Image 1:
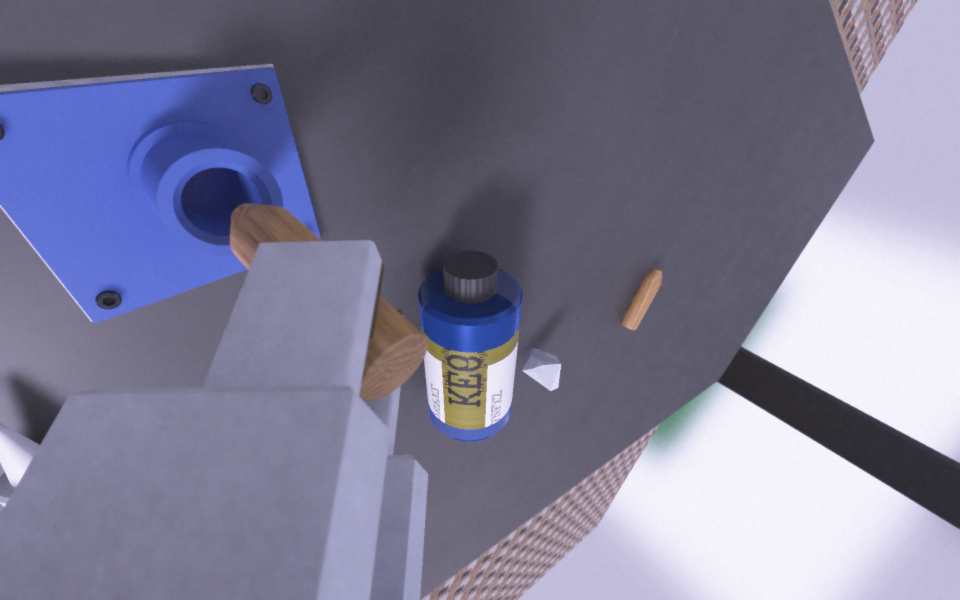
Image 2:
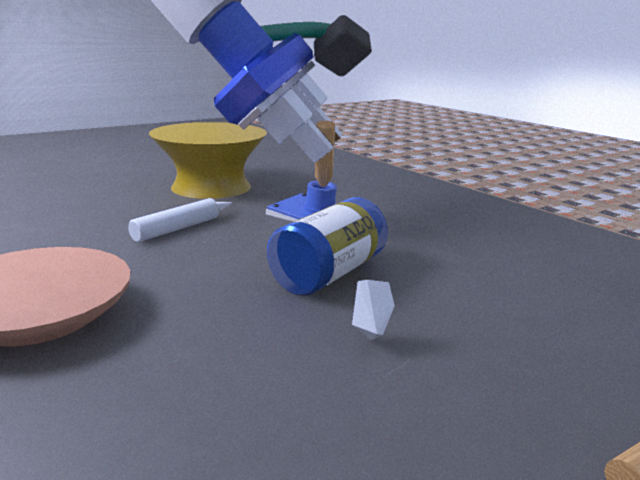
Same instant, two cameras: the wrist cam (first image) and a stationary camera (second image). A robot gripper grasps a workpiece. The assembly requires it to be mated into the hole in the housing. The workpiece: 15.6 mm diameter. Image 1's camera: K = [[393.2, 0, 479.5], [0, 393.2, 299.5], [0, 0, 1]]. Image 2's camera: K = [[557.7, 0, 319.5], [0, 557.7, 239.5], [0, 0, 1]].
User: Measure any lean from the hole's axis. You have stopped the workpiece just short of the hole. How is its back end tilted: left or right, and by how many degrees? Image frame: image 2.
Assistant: Left, 3.0°
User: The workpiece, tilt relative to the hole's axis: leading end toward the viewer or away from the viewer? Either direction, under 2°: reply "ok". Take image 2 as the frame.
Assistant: Away
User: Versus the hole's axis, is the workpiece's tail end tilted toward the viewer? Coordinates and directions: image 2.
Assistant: Yes
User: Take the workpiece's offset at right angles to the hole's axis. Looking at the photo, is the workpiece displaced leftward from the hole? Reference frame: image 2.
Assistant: No
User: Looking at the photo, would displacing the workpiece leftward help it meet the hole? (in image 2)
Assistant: Yes
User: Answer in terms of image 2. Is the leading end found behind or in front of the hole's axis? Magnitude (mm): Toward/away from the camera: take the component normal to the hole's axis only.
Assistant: In front, 4.1 mm
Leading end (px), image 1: (246, 216)
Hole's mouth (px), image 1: (226, 205)
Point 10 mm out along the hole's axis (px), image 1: (240, 219)
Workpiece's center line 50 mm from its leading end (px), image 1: (373, 345)
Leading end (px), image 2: (323, 184)
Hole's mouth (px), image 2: (322, 185)
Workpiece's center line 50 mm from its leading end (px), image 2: (325, 131)
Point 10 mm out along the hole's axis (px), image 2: (323, 174)
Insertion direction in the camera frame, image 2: [-0.09, 0.91, 0.40]
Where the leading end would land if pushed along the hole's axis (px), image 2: (323, 187)
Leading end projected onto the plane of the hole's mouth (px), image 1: (244, 213)
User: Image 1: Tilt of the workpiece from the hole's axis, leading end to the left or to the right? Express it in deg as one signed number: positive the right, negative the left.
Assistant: -4.0
